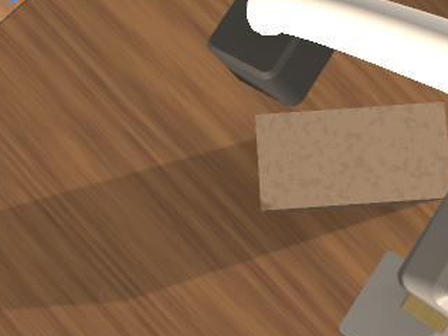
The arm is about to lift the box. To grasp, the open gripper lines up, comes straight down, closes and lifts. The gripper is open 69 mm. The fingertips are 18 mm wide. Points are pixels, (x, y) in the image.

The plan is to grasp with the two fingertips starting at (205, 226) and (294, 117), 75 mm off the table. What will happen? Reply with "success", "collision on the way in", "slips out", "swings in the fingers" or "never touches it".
collision on the way in
